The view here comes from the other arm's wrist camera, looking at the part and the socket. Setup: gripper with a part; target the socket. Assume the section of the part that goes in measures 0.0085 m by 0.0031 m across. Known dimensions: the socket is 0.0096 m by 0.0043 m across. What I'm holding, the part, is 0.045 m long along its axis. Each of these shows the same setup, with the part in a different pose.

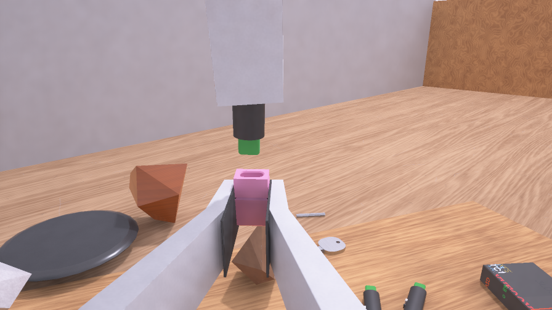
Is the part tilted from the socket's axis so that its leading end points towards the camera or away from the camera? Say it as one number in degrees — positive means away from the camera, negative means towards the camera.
5

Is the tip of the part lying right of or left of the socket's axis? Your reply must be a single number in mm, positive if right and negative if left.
-0.6

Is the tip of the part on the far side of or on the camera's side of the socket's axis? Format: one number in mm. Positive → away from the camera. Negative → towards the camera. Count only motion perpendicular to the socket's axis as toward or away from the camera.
-1.4

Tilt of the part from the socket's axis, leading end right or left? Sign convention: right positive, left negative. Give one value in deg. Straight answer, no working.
-2

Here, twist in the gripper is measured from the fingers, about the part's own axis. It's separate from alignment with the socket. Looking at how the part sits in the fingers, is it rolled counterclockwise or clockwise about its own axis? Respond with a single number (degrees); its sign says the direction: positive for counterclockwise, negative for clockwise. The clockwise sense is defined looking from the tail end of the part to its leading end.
-7
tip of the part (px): (249, 152)

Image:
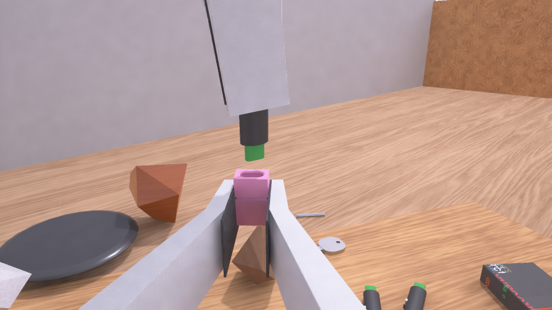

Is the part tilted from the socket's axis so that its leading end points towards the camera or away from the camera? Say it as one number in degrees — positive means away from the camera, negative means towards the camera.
1

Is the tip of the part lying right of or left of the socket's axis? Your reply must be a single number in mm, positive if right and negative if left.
1.6

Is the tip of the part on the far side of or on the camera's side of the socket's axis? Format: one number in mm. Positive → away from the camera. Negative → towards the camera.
4.1

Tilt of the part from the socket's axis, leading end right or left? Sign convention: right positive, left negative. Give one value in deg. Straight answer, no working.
-1

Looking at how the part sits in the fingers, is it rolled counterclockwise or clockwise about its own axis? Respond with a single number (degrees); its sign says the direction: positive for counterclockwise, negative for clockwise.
11
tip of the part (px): (254, 158)

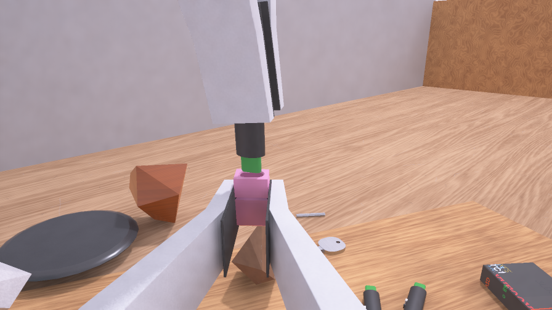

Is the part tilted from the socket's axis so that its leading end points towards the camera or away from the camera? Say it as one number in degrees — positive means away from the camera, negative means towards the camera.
0

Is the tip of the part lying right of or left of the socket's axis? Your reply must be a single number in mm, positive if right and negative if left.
0.1

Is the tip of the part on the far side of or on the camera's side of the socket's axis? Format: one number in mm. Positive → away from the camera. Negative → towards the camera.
0.4

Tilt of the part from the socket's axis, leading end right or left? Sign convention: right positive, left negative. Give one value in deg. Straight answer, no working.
0

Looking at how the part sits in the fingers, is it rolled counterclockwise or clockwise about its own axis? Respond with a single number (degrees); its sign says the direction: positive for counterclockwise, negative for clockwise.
0
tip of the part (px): (251, 170)

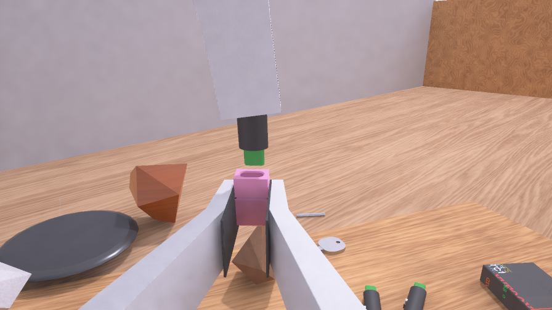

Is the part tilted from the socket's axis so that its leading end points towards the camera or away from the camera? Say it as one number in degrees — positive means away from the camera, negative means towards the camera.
0

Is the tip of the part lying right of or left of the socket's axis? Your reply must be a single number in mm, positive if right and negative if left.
1.4

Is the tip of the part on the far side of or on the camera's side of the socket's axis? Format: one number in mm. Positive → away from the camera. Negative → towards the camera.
3.1

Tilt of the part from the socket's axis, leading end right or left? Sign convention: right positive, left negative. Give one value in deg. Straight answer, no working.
0

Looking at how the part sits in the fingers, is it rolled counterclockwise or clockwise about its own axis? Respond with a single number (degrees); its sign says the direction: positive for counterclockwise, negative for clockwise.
-6
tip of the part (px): (254, 164)

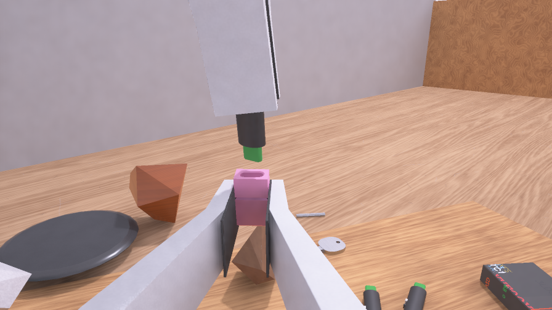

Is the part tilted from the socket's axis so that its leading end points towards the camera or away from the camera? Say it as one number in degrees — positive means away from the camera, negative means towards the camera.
5

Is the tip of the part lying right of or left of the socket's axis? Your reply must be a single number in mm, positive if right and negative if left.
0.9

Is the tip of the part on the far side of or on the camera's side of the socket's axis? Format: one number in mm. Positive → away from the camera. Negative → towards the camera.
4.4

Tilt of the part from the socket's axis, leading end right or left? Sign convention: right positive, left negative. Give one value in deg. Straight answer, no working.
1

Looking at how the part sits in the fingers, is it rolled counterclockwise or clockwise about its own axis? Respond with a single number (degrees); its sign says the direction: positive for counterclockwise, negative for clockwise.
-24
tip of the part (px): (253, 159)

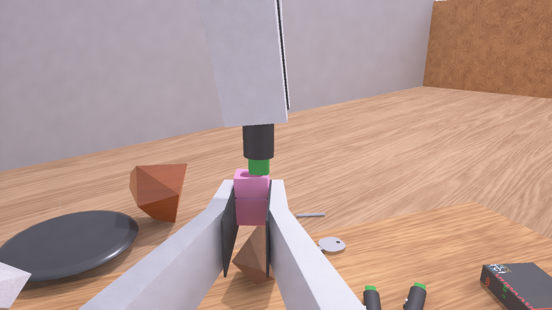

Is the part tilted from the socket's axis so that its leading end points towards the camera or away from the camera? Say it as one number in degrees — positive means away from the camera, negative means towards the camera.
-1

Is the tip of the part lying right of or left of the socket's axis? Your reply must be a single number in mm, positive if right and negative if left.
3.0

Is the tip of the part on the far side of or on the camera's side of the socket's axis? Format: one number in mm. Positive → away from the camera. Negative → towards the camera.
-3.3

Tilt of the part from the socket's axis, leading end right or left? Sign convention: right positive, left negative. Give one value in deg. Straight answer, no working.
-1

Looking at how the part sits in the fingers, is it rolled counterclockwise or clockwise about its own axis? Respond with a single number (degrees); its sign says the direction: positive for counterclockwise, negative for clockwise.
0
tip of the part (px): (259, 173)
